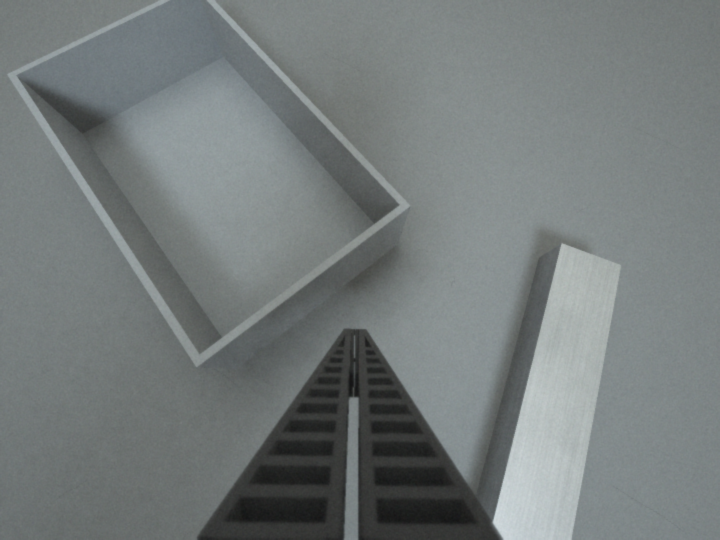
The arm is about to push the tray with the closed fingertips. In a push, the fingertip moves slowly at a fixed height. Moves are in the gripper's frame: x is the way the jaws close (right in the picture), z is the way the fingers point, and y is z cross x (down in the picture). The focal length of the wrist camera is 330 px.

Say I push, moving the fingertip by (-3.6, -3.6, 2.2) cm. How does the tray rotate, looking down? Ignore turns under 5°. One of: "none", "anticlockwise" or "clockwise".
none

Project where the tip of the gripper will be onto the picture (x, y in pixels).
(288, 256)

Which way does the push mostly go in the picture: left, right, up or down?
up

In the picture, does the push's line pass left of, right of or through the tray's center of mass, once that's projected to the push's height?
Through it

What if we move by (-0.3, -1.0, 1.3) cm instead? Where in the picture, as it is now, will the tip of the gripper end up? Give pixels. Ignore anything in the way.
(350, 310)

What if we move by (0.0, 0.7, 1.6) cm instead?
(354, 337)
